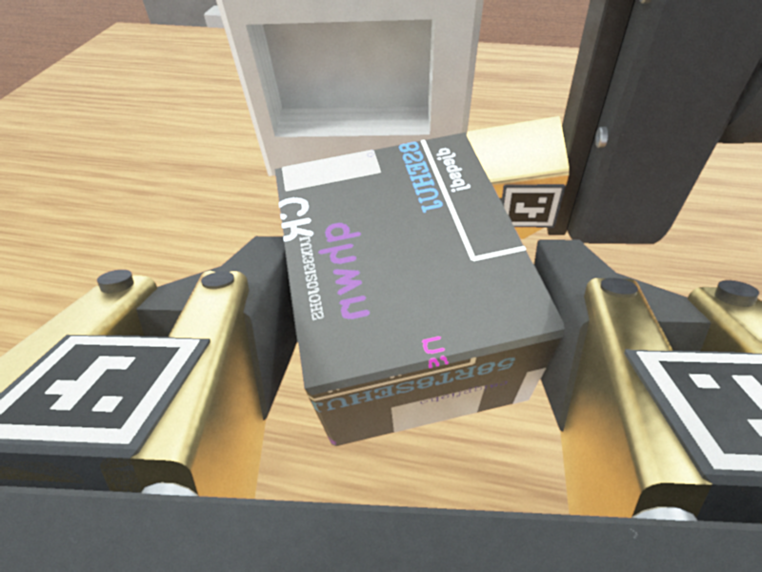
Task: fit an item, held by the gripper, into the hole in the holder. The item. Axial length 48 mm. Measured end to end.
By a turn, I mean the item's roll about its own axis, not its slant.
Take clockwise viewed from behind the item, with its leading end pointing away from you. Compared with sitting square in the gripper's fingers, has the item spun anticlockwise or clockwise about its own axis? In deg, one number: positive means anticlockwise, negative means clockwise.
0.9
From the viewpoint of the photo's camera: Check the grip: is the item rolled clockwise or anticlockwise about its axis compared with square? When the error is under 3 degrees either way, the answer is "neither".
neither
